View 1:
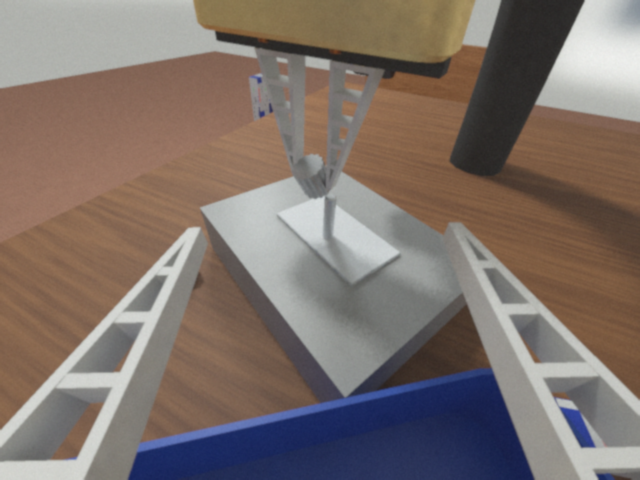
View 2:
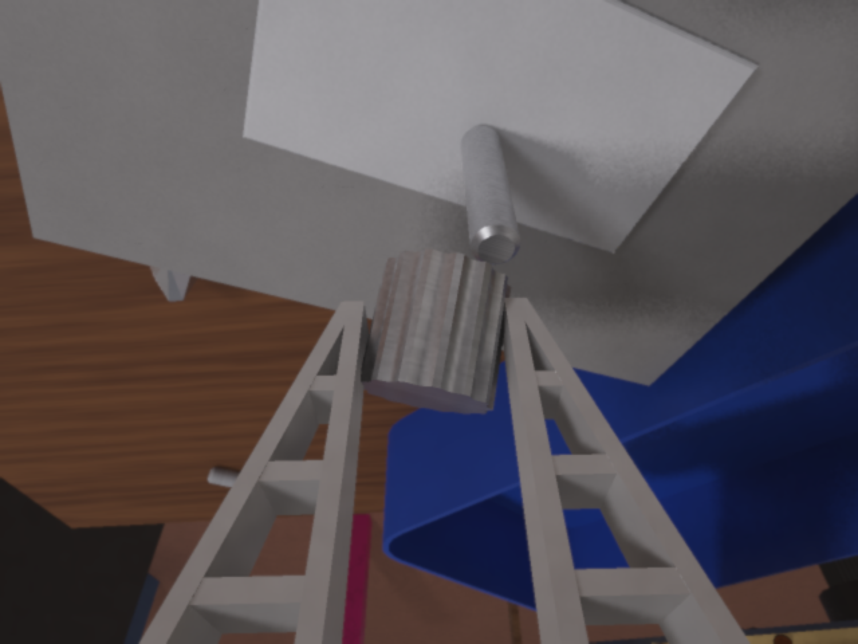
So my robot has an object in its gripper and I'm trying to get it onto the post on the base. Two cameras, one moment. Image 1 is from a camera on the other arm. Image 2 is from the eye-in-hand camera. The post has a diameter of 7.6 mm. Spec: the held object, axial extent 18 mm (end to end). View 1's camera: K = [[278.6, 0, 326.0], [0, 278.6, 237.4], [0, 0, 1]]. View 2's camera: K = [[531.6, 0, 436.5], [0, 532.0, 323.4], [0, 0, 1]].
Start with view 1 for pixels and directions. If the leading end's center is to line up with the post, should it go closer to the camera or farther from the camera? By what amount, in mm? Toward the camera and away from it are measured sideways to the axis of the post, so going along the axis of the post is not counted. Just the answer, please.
2.2 mm closer

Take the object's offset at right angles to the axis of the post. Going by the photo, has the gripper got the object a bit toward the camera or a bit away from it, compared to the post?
A bit away from the camera, 2.2 mm.

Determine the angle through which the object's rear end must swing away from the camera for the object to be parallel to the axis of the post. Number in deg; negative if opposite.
+18

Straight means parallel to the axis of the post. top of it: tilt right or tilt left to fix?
right
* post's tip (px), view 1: (330, 195)
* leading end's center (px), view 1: (318, 186)
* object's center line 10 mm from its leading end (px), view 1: (312, 175)
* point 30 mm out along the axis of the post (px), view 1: (334, 148)
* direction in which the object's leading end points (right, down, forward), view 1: [0.34, 0.49, 0.80]
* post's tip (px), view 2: (496, 249)
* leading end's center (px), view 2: (447, 278)
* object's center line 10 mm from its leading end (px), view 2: (434, 343)
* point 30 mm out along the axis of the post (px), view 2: (521, 418)
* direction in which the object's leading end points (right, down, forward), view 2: [0.18, -0.94, 0.30]
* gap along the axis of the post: 4.5 mm
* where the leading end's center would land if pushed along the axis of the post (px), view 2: (446, 259)
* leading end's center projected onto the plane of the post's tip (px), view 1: (318, 193)

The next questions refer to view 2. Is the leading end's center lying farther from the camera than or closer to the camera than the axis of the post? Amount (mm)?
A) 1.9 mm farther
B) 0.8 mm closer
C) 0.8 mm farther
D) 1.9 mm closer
C

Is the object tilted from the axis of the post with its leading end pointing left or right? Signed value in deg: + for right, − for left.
+14
